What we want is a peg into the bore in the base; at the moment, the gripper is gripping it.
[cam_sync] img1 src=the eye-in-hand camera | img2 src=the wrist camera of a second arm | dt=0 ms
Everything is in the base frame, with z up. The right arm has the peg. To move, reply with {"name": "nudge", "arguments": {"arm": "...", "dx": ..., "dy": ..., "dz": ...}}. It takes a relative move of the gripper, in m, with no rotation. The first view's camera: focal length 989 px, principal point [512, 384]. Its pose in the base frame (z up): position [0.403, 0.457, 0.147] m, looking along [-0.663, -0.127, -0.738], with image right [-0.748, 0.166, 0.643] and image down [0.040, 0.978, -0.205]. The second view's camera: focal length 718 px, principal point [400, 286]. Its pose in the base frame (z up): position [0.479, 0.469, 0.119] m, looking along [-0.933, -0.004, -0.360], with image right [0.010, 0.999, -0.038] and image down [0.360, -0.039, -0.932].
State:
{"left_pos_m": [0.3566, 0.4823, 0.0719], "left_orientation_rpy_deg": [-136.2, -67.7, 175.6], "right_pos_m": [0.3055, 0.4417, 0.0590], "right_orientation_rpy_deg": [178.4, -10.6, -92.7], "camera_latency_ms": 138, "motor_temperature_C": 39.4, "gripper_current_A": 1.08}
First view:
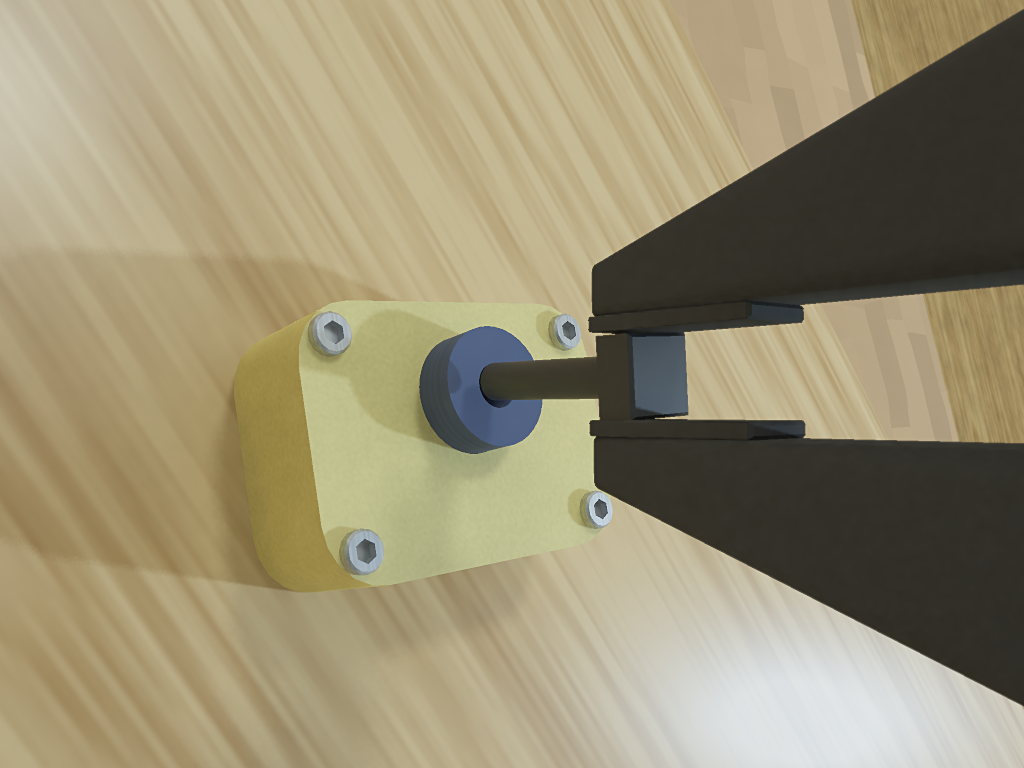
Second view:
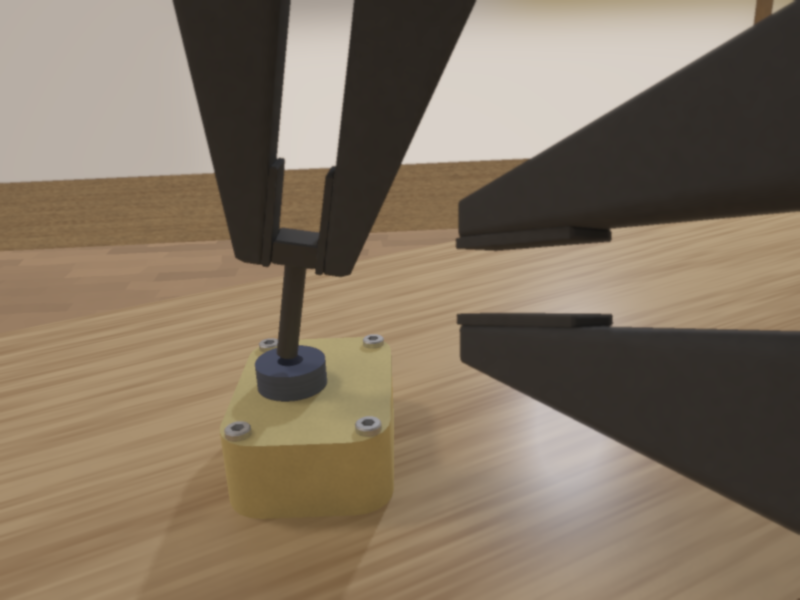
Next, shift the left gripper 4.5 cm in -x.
{"name": "nudge", "arguments": {"arm": "left", "dx": -0.0450, "dy": 0.0000, "dz": 0.0000}}
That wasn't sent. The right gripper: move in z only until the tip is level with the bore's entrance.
{"name": "nudge", "arguments": {"arm": "right", "dx": 0.0000, "dy": 0.0000, "dz": -0.0035}}
